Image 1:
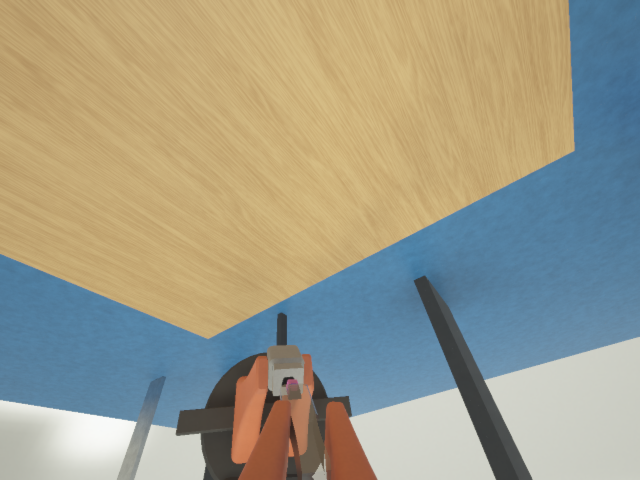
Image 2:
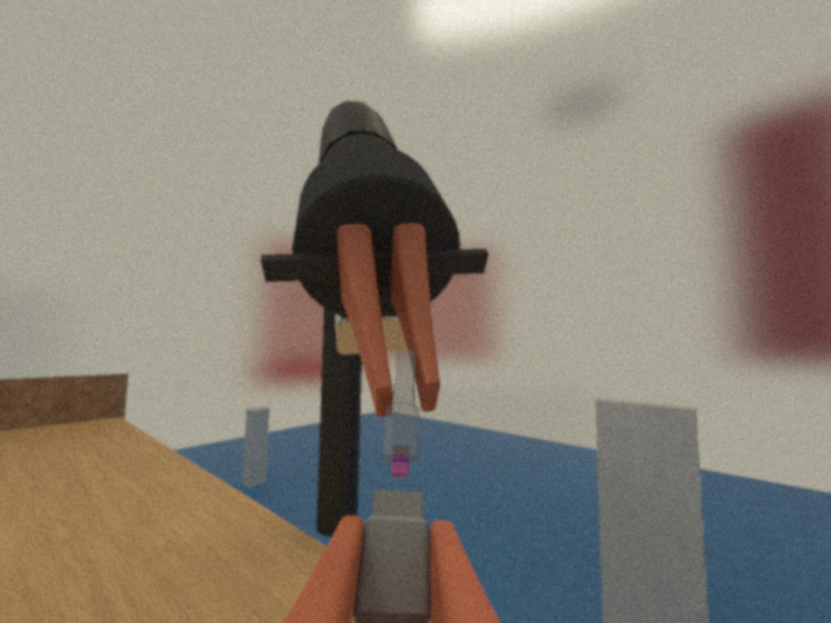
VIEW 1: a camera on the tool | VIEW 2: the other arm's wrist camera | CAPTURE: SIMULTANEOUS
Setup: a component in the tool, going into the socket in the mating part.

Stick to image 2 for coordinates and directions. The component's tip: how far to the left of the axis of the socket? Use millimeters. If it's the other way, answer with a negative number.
-0.1
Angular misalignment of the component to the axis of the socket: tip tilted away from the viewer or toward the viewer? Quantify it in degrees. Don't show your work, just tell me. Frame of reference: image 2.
away, 3°
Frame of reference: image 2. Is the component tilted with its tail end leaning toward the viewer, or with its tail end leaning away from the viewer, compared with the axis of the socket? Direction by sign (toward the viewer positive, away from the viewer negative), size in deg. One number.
3
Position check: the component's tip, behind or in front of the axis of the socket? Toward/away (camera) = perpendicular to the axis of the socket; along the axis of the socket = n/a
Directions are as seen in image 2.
behind
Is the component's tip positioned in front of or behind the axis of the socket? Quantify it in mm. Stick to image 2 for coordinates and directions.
behind, 3.1 mm
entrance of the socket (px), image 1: (288, 381)
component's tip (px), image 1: (292, 383)
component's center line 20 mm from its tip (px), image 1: (301, 419)
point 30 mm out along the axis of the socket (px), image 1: (302, 431)
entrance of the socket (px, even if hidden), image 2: (398, 500)
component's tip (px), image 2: (399, 474)
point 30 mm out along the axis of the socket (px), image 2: (403, 400)
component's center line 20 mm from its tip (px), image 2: (402, 409)
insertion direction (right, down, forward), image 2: [-0.02, 0.63, -0.78]
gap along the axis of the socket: 7.9 mm
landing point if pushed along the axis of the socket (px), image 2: (398, 505)
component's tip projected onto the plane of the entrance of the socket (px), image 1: (289, 373)
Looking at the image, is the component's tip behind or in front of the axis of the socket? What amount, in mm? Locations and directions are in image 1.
in front, 2.9 mm
